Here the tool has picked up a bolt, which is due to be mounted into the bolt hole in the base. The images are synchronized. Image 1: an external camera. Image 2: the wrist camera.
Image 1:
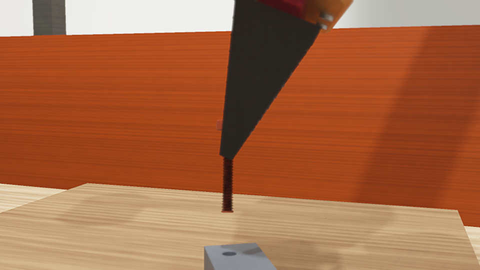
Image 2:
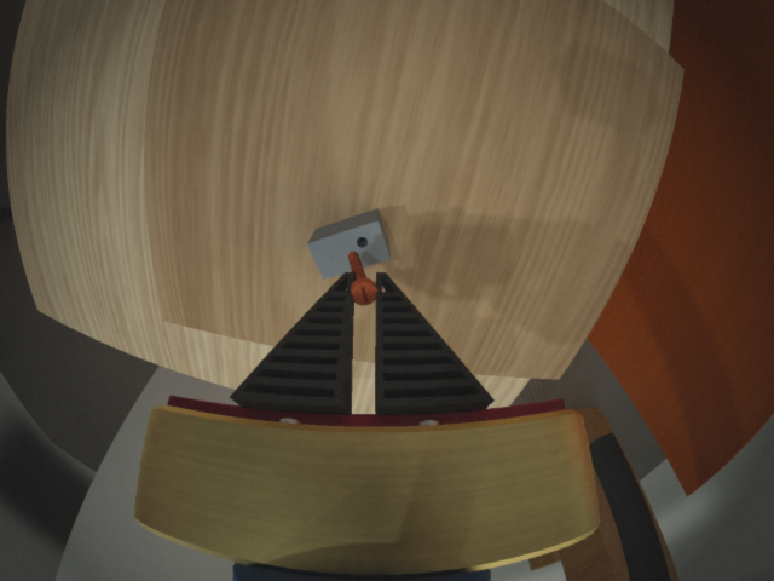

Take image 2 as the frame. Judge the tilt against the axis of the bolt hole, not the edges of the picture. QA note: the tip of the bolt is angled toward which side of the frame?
Left

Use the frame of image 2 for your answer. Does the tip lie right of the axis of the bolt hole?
No

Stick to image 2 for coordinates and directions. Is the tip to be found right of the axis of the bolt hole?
No

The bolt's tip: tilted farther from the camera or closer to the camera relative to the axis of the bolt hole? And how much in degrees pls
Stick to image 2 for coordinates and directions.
3° farther

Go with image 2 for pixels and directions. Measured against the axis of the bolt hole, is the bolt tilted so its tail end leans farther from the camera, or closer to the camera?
Closer
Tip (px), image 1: (227, 212)
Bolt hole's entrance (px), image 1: (229, 253)
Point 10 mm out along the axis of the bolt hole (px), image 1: (229, 228)
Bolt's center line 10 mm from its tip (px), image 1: (227, 186)
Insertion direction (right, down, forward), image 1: [-0.01, 0.99, 0.11]
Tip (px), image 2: (353, 255)
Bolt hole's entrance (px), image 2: (362, 242)
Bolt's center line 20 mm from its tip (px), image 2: (359, 275)
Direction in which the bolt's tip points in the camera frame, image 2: [-0.21, -0.49, 0.85]
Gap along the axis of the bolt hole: 17 mm
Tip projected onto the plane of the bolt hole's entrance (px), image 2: (355, 241)
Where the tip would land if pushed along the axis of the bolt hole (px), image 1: (227, 256)
